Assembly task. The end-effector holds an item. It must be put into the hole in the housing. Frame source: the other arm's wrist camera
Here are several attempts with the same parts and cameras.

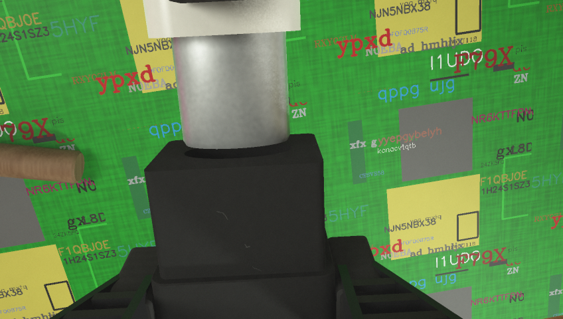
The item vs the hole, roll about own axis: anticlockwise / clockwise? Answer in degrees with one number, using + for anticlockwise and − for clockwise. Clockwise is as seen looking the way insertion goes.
0
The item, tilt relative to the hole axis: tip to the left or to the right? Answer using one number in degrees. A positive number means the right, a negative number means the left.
0
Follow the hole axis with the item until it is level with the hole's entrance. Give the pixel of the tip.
[237, 150]

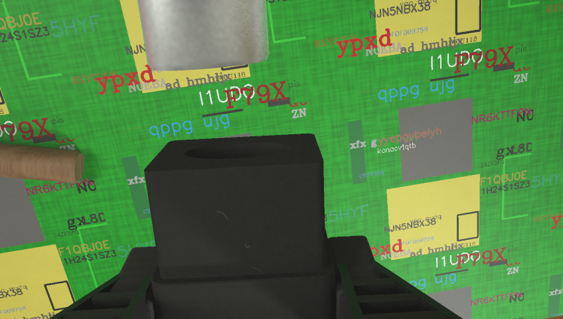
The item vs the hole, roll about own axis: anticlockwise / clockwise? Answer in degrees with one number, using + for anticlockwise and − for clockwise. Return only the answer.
15
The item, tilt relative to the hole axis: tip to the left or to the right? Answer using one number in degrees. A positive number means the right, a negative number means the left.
0
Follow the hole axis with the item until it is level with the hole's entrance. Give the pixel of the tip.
[220, 159]

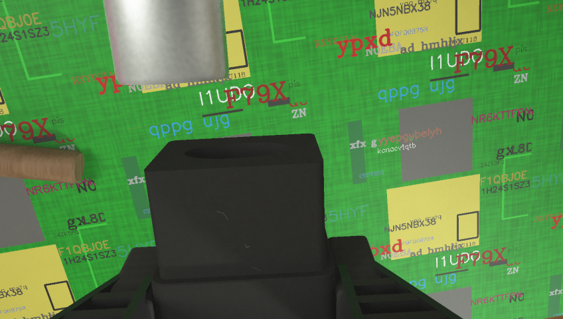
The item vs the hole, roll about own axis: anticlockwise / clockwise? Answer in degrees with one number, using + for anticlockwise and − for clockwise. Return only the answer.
1
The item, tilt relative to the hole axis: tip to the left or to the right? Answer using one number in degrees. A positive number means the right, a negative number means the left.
0
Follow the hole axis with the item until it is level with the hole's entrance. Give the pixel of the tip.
[182, 153]
